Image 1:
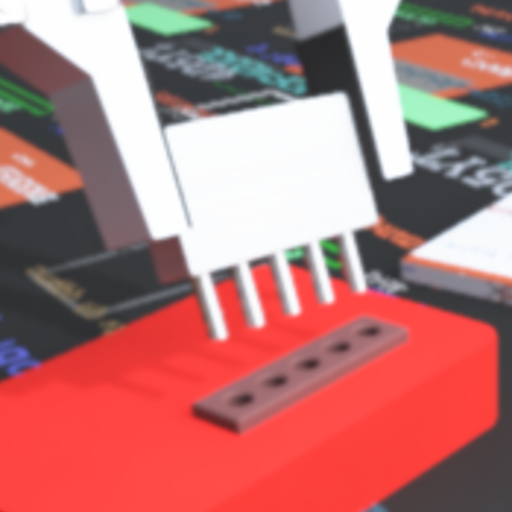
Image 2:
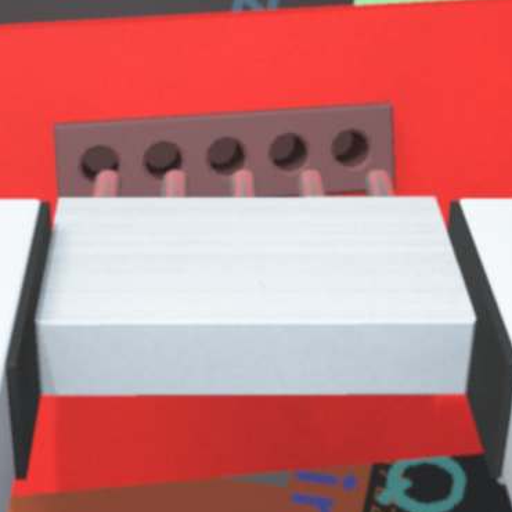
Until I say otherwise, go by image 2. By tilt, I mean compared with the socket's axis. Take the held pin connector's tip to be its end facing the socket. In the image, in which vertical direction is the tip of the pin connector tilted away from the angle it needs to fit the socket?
Up

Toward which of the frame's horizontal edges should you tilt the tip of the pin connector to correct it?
Toward the bottom edge

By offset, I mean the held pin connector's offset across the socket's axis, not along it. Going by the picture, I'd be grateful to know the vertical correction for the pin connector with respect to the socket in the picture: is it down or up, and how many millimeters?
Up, 1 mm

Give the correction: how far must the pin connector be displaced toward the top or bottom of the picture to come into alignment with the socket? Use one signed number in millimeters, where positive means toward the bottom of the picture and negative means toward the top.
-1 mm

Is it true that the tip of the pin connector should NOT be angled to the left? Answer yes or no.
no

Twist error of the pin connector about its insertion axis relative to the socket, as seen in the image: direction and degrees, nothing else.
clockwise 2.2°

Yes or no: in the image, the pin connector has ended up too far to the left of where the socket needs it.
No

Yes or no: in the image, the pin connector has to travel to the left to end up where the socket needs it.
Yes

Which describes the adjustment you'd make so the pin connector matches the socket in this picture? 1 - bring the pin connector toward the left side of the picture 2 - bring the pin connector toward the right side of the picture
1
